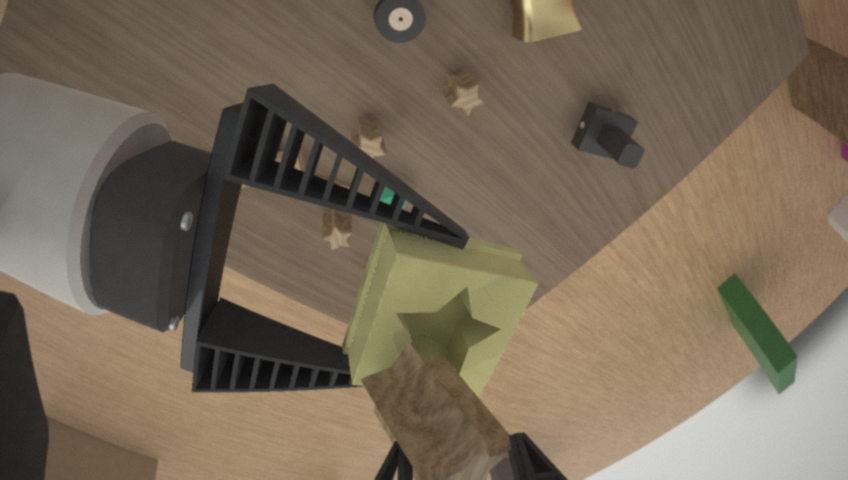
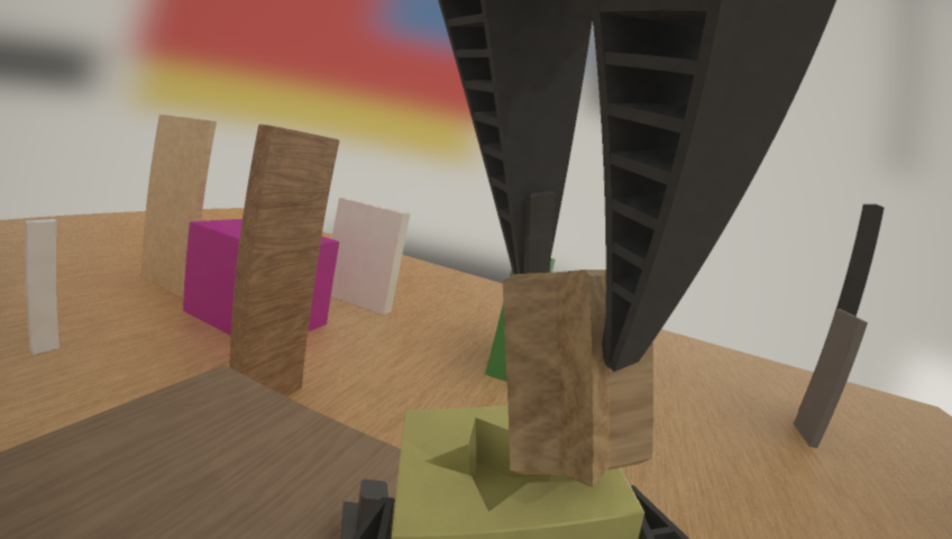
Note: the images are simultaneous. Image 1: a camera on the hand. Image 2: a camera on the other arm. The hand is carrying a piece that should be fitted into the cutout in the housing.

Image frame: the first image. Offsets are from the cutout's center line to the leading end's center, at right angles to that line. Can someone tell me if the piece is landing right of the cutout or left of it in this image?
It's landing left of it.

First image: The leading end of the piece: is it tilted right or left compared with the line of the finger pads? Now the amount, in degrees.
Left, 27°

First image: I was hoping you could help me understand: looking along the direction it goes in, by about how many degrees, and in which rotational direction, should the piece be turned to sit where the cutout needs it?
12° clockwise

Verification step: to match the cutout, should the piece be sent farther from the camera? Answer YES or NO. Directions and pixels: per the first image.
NO

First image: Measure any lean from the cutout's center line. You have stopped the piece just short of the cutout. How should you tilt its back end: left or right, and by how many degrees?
Left, 14°

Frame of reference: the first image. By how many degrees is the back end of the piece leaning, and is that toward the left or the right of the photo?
14°, toward the right.

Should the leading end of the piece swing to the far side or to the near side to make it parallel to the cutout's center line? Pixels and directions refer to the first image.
Far side

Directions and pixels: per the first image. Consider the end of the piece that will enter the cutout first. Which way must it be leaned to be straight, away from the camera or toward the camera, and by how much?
Away from the camera, 9°
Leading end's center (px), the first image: [401, 376]
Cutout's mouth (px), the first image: [444, 337]
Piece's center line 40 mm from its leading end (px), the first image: [471, 474]
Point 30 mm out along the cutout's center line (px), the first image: [474, 404]
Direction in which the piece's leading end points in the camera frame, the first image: [-0.49, -0.46, 0.75]
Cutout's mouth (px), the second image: [506, 456]
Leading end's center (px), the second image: [579, 463]
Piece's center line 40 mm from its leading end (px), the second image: [574, 272]
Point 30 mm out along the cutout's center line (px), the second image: [507, 338]
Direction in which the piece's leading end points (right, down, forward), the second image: [0.05, 1.00, -0.05]
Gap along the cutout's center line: 5.0 mm
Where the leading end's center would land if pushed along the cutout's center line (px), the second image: [577, 480]
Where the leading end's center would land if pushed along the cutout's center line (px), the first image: [398, 365]

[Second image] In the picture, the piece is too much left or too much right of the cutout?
Too much right

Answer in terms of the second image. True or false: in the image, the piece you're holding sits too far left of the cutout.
False
